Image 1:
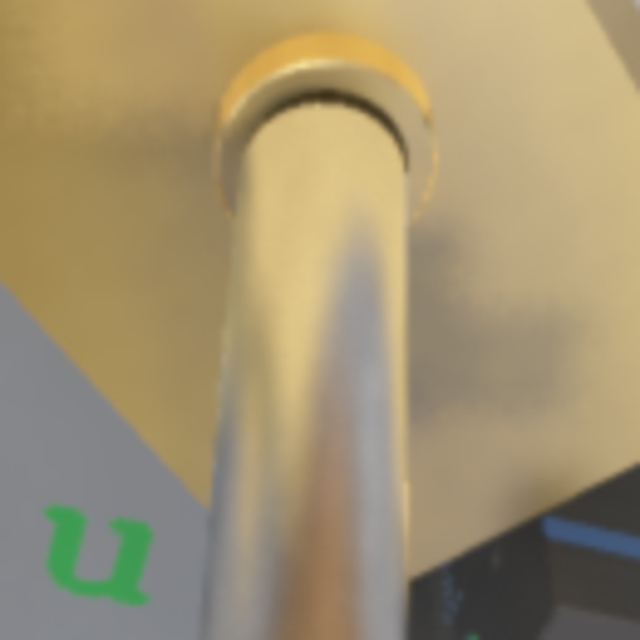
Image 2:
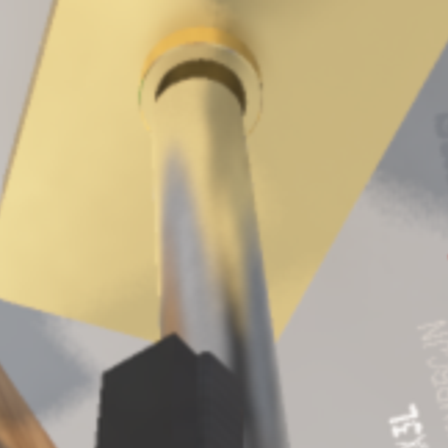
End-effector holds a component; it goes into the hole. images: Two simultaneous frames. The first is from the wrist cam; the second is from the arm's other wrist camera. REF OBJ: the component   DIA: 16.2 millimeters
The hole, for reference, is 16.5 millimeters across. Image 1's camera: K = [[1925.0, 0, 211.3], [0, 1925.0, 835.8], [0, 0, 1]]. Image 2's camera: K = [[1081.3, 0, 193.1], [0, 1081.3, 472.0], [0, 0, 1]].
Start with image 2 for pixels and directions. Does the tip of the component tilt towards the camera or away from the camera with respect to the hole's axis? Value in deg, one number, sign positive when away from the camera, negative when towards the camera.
-1

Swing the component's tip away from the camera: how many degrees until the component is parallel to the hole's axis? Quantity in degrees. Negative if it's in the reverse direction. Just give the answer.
+1

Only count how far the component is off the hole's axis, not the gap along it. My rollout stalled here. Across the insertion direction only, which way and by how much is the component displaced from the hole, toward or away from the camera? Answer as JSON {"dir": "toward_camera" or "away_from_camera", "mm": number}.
{"dir": "away_from_camera", "mm": 1}

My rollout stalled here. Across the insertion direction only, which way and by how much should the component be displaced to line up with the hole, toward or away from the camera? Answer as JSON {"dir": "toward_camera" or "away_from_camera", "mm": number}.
{"dir": "toward_camera", "mm": 1}

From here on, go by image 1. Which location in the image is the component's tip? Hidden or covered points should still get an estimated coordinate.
(322, 175)

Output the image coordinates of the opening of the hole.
(325, 168)

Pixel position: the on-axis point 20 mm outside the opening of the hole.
(331, 280)

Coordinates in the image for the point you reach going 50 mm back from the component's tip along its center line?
(307, 516)

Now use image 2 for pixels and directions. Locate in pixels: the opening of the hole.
(200, 102)

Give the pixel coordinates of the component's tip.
(196, 117)

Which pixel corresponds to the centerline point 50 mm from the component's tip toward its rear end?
(213, 304)

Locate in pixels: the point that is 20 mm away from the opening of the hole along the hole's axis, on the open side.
(199, 165)

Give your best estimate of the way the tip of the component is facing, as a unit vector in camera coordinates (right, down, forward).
[-0.05, -0.76, 0.65]

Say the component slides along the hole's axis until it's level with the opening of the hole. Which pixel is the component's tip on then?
(196, 107)

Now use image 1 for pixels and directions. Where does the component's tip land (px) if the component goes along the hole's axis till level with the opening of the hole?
(321, 157)

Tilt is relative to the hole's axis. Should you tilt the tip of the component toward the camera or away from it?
away

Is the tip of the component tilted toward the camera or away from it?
toward
